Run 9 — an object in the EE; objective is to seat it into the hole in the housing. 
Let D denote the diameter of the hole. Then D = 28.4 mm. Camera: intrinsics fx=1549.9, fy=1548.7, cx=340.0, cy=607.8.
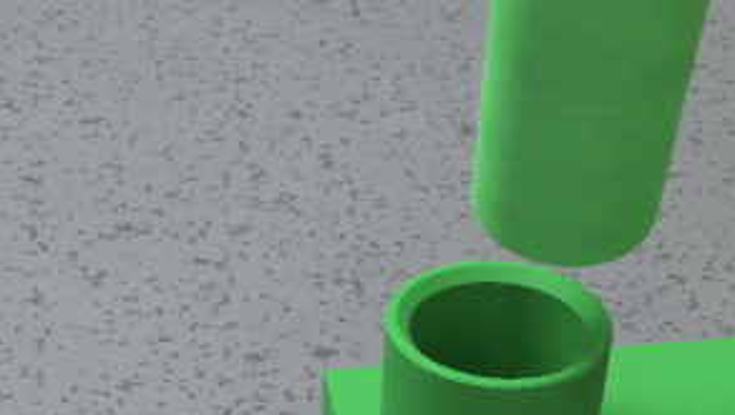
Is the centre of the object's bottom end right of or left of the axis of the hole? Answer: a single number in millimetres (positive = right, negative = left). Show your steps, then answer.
Lower end at [563, 204], hole at [499, 319]
Gap along the axis ≈ 20.2 mm
Pushed straight in, it lands at [547, 320]
Its miss has a component of 48.4 px right
Scale that way ≈ 6.4 px/mm
Offset = 48.4 / 6.4 = 7.6 mm
Answer: 7.6
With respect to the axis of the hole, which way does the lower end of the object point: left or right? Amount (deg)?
Left, 1 degree
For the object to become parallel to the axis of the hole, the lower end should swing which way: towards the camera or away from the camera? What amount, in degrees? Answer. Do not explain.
Towards, 16 degrees
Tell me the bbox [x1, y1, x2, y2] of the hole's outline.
[409, 271, 589, 371]
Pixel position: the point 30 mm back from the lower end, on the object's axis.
[592, 36]
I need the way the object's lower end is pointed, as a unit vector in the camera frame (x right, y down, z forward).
[0.00, 0.51, 0.86]
